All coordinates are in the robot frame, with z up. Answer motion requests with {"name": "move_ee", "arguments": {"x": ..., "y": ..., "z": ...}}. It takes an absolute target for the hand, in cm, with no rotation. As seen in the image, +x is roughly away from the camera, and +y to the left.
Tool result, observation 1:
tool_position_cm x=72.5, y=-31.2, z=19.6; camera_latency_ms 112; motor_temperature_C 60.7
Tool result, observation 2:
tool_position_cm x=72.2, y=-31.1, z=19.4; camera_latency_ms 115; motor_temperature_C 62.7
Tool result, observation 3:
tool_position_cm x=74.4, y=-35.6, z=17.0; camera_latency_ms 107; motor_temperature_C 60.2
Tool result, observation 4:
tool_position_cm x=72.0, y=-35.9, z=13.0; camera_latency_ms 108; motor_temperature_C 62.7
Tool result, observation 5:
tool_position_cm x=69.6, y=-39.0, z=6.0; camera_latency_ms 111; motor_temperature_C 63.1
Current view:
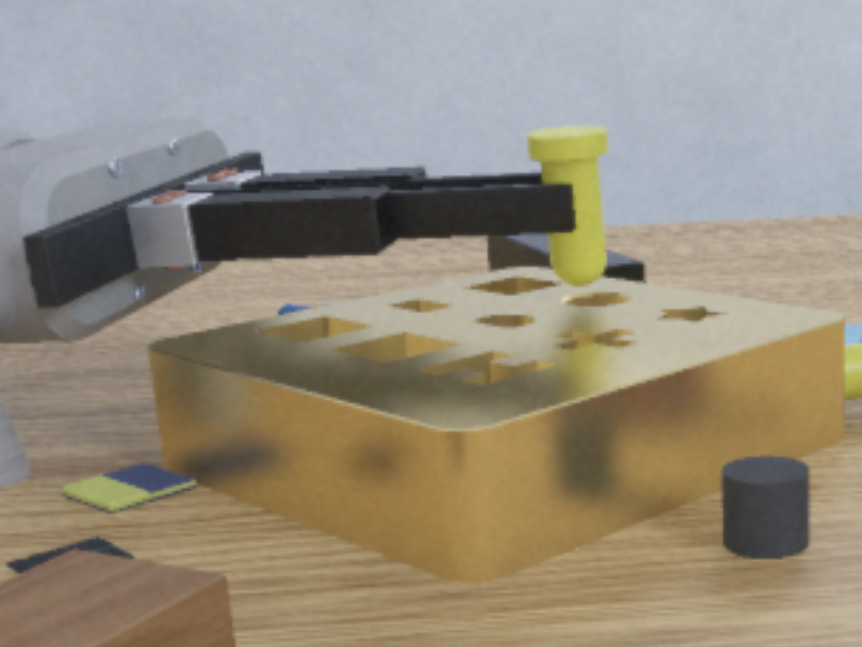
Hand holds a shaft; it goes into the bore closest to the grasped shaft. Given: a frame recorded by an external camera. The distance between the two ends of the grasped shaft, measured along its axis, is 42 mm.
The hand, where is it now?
x=69.6, y=-39.0, z=6.0

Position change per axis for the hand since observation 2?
x=-2.6, y=-7.9, z=-13.4

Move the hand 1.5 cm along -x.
{"name": "move_ee", "arguments": {"x": 68.1, "y": -39.0, "z": 6.0}}
